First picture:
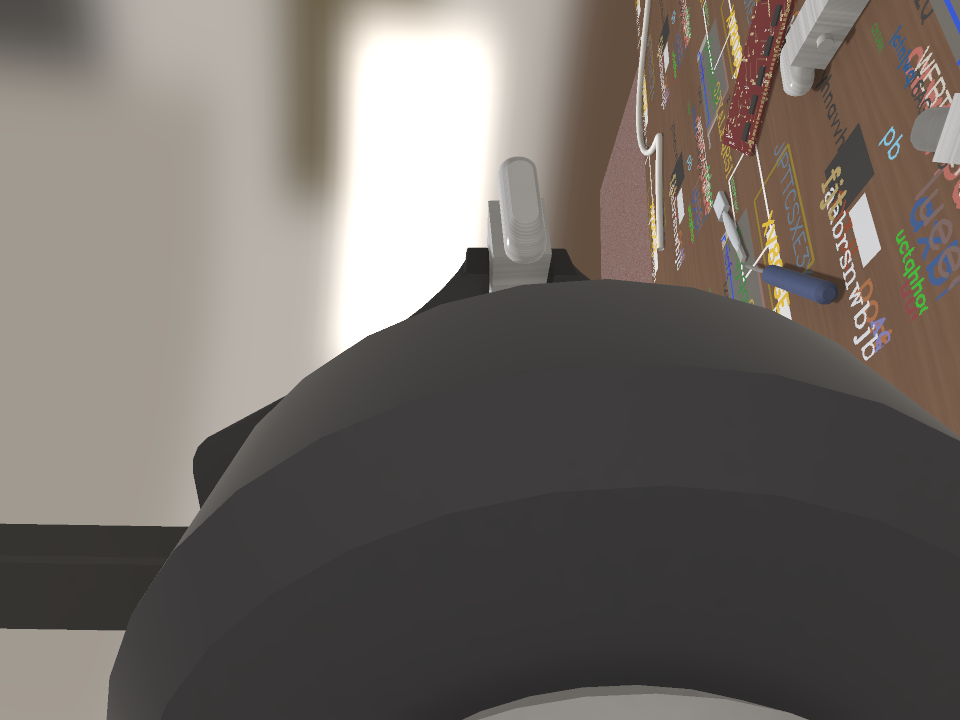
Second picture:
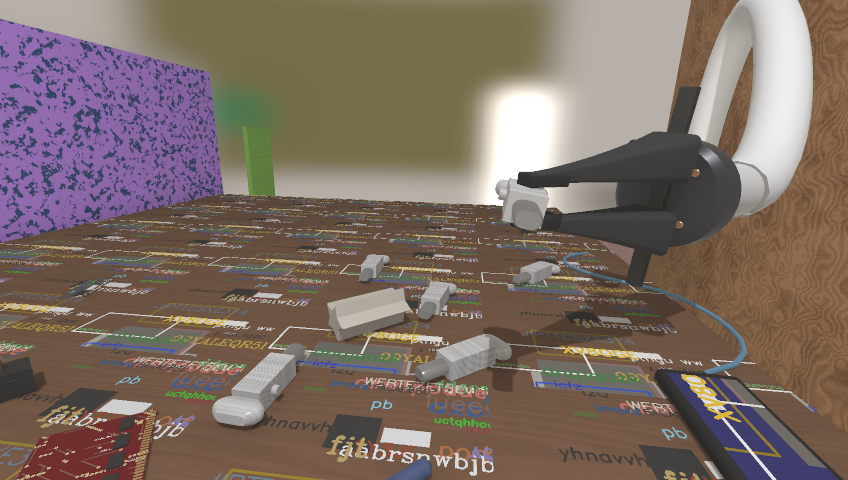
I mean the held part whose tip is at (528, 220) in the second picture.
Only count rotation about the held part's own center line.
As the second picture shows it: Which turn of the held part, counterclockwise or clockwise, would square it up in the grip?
counterclockwise
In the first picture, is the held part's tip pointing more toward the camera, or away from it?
away
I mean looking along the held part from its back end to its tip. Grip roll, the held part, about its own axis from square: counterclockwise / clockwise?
counterclockwise
